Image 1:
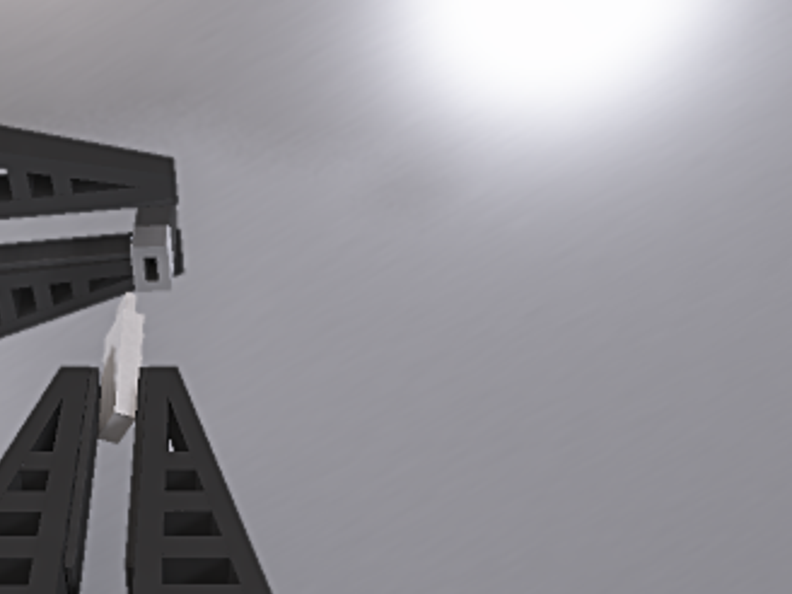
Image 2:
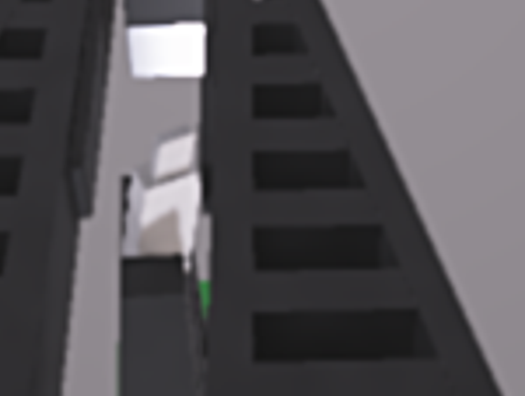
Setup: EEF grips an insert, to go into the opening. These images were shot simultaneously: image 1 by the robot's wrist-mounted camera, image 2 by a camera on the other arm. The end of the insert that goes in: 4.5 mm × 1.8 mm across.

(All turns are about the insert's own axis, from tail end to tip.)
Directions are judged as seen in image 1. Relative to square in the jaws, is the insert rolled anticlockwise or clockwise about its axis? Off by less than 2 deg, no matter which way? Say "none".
clockwise

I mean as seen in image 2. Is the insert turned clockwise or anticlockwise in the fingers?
anticlockwise

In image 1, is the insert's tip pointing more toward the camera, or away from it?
away

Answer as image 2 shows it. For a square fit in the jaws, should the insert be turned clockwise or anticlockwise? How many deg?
clockwise, 26 deg
